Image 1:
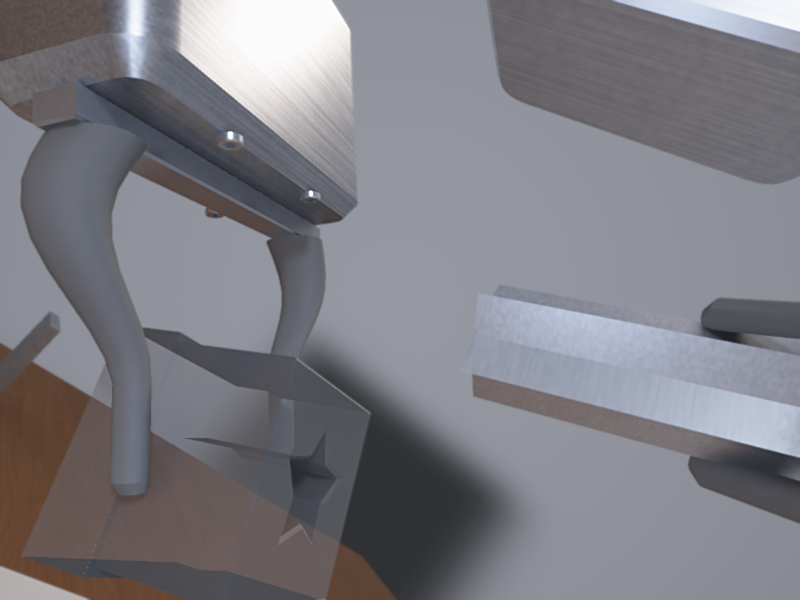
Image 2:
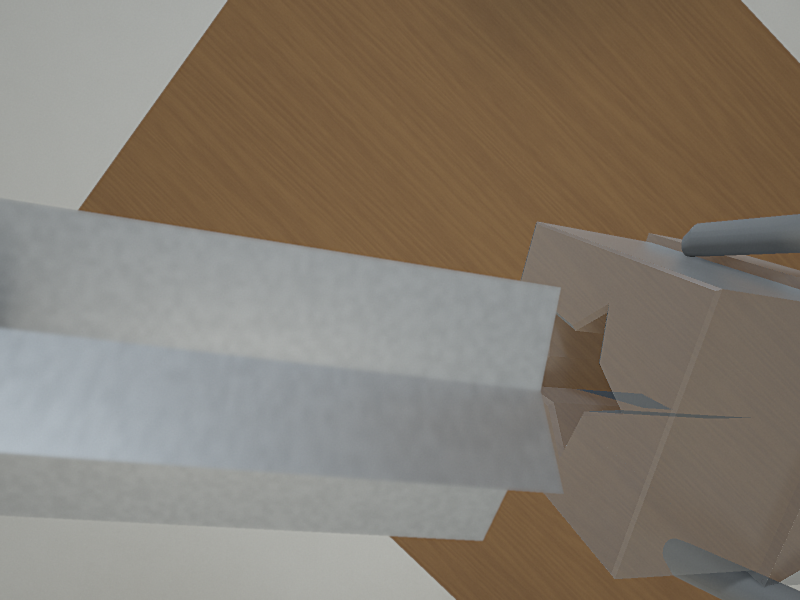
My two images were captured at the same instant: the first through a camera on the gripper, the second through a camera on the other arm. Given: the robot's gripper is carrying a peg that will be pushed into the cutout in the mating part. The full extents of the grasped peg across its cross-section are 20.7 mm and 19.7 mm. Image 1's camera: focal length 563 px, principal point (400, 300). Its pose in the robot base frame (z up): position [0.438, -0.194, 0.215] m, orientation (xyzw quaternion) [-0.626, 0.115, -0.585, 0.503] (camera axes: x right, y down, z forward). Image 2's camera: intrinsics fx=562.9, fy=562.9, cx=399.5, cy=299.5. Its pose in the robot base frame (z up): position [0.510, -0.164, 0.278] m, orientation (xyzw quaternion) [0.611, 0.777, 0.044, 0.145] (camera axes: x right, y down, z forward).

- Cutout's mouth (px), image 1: (312, 489)
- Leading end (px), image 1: (482, 337)
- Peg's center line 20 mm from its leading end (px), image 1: (601, 365)
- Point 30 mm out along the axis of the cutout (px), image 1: (469, 524)
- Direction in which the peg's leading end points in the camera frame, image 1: [-0.90, -0.19, 0.39]
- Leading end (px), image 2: (503, 400)
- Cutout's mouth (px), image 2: (567, 372)
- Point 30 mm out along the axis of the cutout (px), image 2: (371, 356)
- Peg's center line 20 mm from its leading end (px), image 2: (234, 370)
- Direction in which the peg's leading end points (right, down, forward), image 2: [0.97, 0.14, 0.21]
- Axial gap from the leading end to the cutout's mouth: 28.8 mm
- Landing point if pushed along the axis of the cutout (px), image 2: (773, 416)
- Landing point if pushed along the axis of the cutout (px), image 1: (334, 322)
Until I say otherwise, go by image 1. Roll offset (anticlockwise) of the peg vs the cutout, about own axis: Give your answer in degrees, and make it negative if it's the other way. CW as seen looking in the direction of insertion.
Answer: -2.7
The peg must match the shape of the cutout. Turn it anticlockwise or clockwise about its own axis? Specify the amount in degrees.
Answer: 2.7° anticlockwise
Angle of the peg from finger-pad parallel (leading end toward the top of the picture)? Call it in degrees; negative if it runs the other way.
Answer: 6.7
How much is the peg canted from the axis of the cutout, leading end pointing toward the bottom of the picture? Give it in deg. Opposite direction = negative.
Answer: -7.0
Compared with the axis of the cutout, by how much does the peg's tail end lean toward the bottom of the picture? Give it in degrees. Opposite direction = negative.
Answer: 7.0
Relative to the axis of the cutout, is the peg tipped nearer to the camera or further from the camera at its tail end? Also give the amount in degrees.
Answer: 0.8° nearer
